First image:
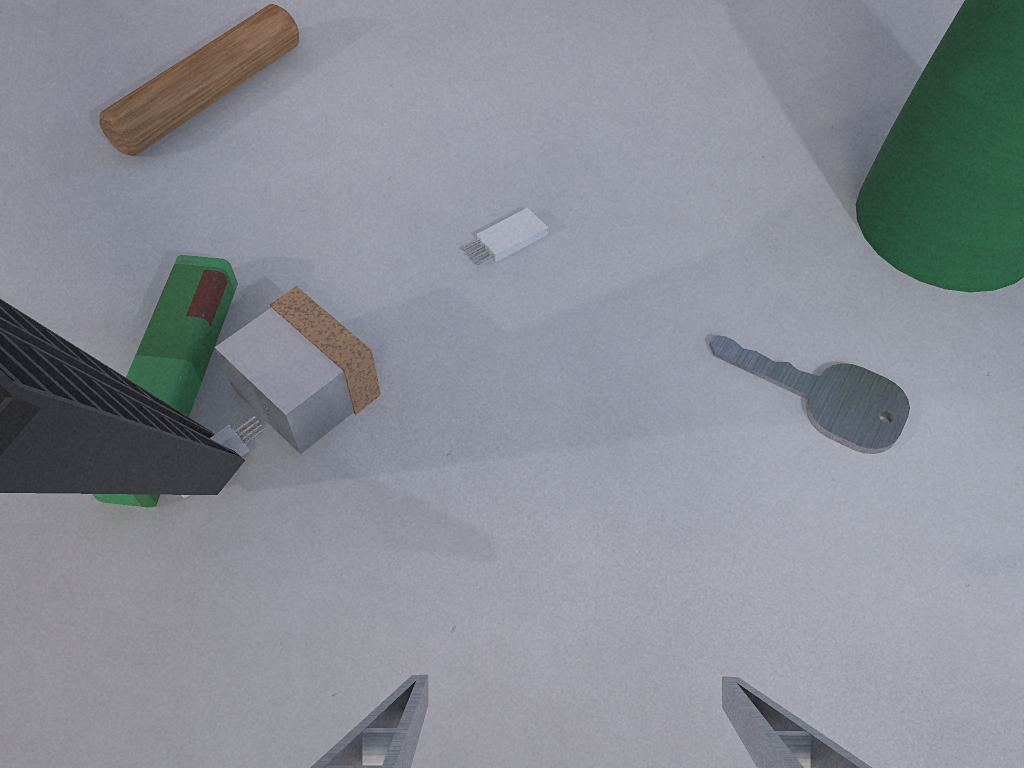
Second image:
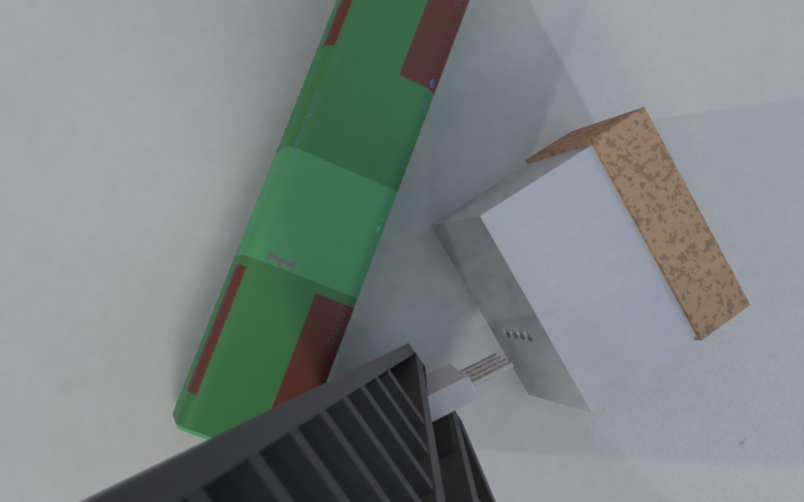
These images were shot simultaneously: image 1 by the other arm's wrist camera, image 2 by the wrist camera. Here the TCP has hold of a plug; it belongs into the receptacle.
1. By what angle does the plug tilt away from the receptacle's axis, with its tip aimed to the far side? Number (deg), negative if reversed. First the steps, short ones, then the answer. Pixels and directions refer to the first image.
If it were straight, the plug would be seen about 79° from end-on
It's seen about 89° from end-on
Its back end leans 89 - 79 = 10° to the far side, so its tip points to the near side
Answer: -10
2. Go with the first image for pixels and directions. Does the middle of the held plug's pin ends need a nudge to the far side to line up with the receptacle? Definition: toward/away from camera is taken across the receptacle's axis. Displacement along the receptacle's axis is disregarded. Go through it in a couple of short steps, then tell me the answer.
The first image: tip at [259, 422], receptacle at [266, 410]
The second image: tip at [504, 359], receptacle at [517, 335]
Let g be the gap along the axis, d the offset away from the first image's camera, and s the offset downward in the first image
s ≈ 1.5 mm
In the first image it looks 3.5 mm out along the axis: 0.98 g + 0.2 d = 3.5
In the second image it looks 1.9 mm across the axis (down is positive): -0.76 d + 0.65 s = 1.9
Solving: g = 3.8 mm, d = -1.2 mm
Answer: yes
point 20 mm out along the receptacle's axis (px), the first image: [206, 455]
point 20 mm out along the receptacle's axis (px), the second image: [406, 410]
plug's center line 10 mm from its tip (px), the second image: [443, 390]
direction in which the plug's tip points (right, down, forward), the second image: [0.89, -0.42, 0.15]
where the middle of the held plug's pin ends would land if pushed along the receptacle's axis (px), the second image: [524, 346]
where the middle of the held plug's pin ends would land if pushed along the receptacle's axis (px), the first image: [270, 414]
